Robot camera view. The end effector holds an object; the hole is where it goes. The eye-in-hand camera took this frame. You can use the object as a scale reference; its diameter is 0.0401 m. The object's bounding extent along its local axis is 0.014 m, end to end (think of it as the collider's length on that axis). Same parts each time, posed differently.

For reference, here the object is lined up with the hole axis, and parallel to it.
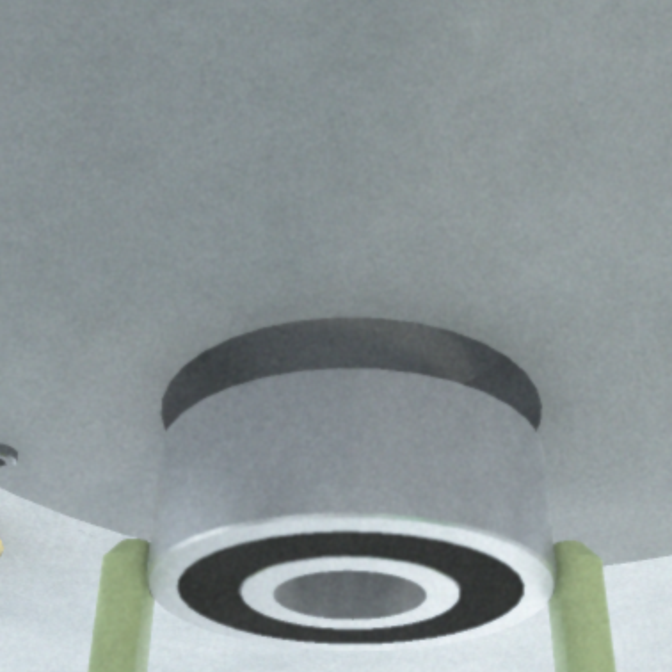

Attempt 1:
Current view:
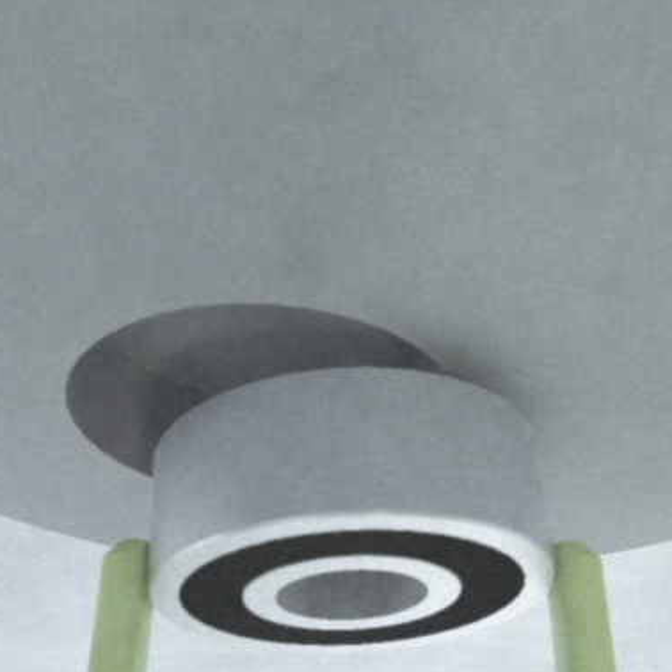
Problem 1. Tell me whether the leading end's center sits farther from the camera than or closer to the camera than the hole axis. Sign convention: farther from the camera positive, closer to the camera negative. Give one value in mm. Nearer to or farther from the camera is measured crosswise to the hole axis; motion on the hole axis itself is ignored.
3.1
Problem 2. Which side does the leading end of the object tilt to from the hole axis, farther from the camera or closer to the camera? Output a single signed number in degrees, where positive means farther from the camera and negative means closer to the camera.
0.5
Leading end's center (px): (344, 470)
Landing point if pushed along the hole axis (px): (344, 435)

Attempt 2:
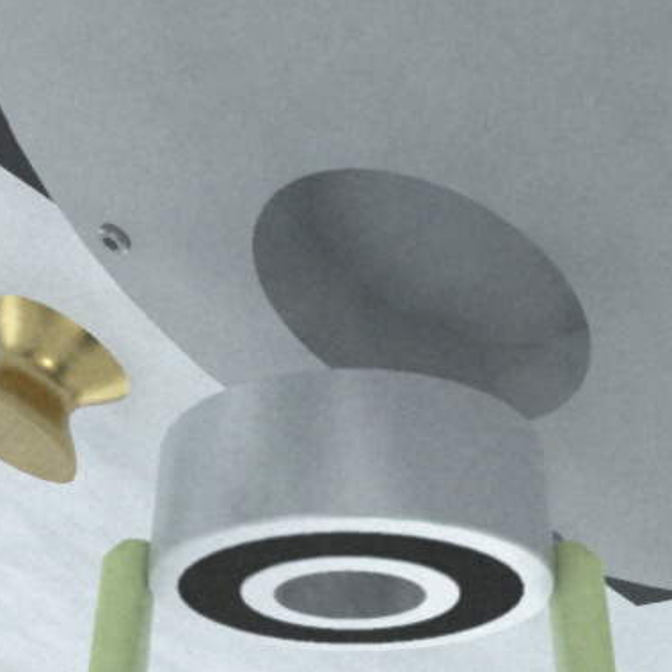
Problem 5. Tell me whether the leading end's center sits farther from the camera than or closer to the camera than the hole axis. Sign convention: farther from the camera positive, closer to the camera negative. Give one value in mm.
2.3
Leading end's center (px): (350, 469)
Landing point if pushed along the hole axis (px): (421, 331)

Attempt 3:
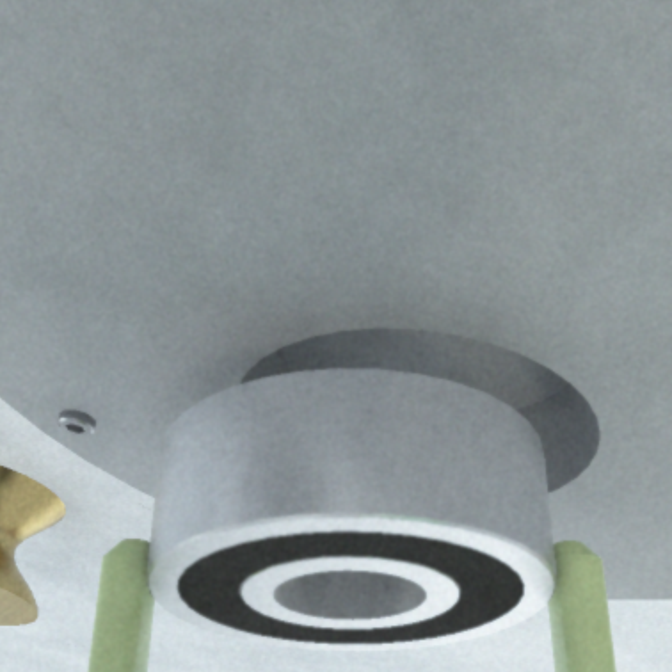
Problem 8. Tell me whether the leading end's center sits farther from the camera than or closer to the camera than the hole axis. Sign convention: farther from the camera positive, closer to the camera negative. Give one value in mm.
-4.0
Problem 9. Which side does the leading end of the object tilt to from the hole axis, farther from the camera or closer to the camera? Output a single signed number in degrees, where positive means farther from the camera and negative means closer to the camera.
-0.1
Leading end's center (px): (350, 469)
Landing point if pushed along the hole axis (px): (359, 409)

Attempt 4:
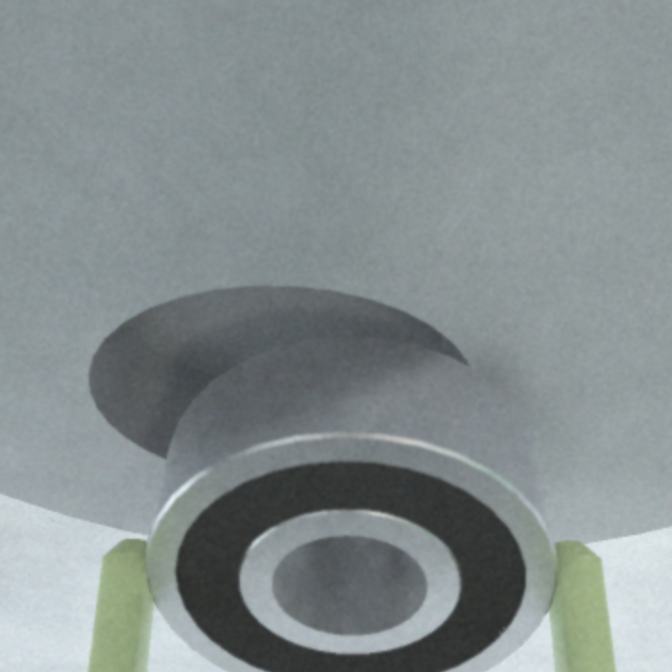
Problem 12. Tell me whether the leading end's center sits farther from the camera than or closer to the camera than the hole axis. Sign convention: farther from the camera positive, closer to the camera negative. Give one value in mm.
5.9
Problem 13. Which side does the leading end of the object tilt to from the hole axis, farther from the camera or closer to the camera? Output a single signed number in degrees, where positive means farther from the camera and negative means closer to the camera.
20.4
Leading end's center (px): (351, 487)
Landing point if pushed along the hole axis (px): (351, 429)

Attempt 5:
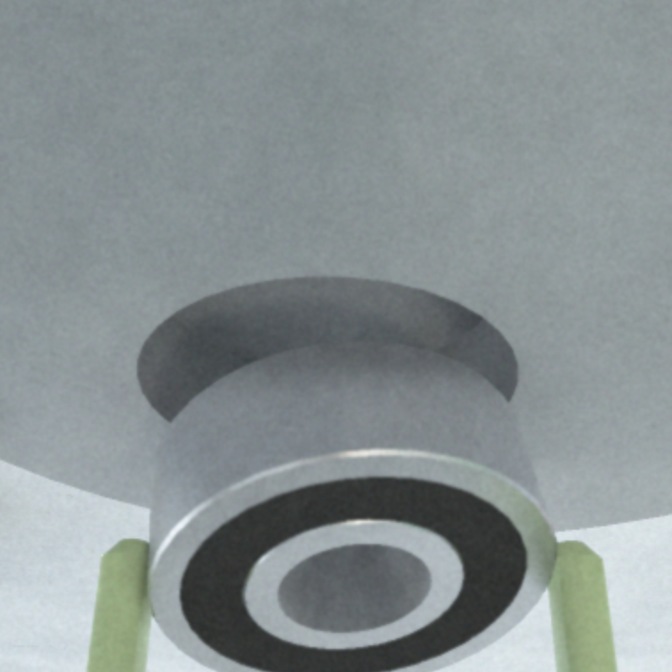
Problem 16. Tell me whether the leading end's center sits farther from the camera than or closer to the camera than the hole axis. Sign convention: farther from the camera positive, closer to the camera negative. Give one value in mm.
4.3
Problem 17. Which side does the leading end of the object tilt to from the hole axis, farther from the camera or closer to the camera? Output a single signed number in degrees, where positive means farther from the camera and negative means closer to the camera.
17.1
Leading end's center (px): (338, 482)
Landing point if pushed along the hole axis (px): (339, 406)

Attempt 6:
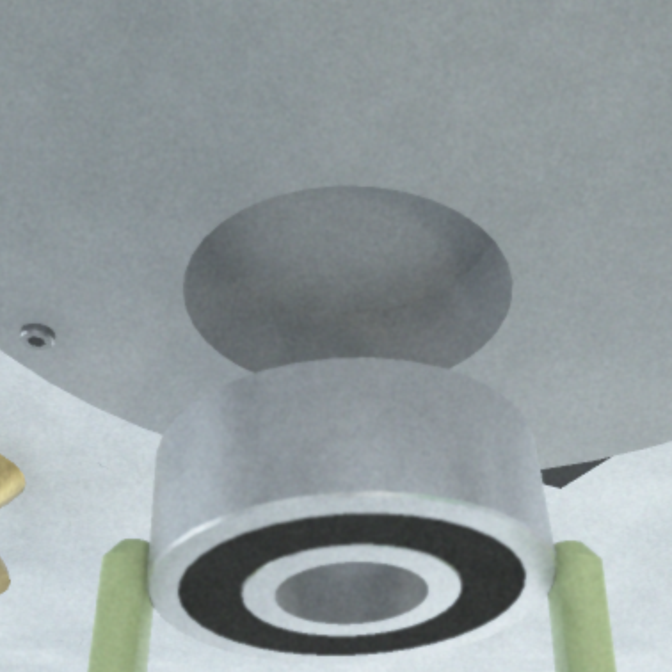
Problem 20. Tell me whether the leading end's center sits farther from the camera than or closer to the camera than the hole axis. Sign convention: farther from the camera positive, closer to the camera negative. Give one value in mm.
-5.0
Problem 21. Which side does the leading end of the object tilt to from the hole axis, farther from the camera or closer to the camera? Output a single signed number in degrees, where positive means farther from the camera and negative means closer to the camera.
3.5
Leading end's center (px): (345, 473)
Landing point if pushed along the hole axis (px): (345, 278)

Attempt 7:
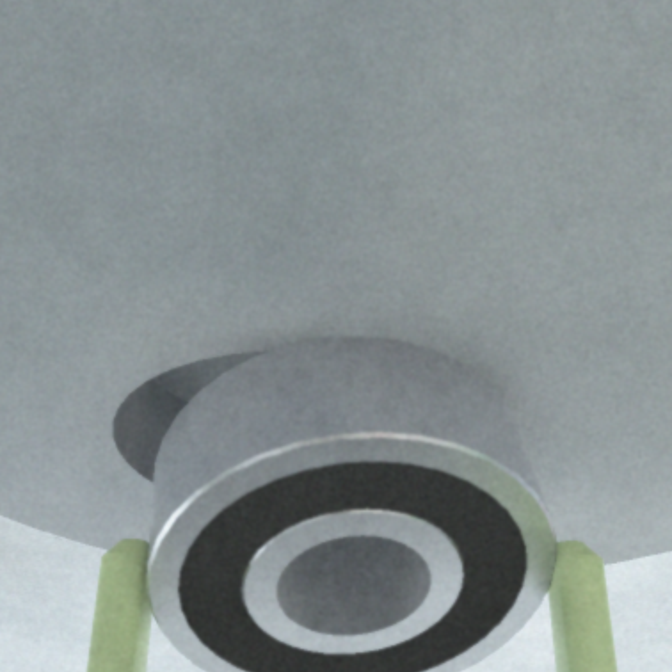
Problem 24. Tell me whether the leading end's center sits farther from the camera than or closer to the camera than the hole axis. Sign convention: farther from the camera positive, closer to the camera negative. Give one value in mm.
-4.9
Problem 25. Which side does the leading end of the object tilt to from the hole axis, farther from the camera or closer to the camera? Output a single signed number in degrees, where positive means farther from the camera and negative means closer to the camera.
20.2
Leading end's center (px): (340, 487)
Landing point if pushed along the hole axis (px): (340, 428)
